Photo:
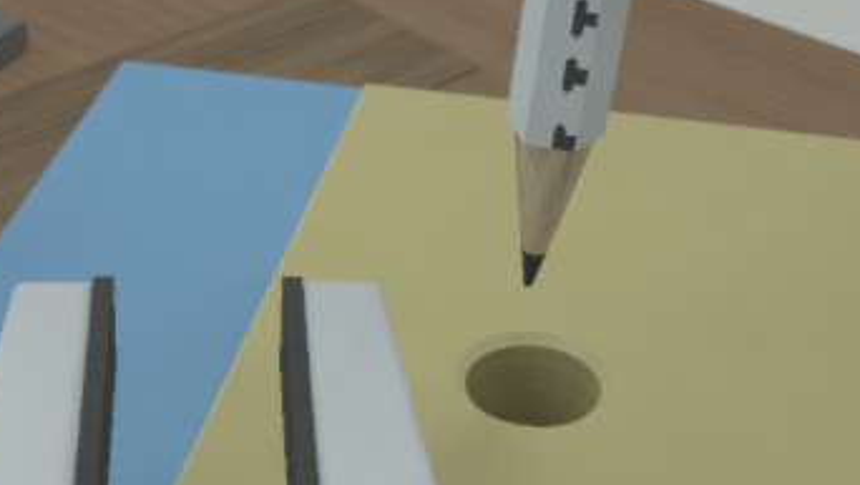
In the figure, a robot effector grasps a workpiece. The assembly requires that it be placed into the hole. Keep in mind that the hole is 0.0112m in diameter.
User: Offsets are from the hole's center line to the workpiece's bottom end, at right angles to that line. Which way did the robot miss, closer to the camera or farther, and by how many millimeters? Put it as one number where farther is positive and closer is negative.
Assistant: -1 mm
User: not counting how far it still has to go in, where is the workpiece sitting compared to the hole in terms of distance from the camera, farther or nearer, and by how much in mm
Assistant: nearer, 1 mm
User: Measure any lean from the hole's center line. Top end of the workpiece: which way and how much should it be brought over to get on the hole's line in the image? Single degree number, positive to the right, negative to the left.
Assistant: -4°
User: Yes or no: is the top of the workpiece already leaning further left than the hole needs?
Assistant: no
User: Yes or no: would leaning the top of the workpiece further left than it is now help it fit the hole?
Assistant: yes
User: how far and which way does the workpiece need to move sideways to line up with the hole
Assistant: 1 mm right
